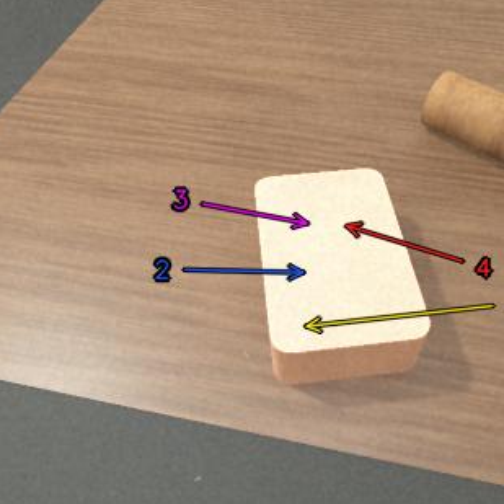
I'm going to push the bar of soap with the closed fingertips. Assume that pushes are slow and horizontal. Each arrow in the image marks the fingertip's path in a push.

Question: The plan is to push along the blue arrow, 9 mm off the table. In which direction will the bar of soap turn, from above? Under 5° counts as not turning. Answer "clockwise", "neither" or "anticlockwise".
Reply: neither
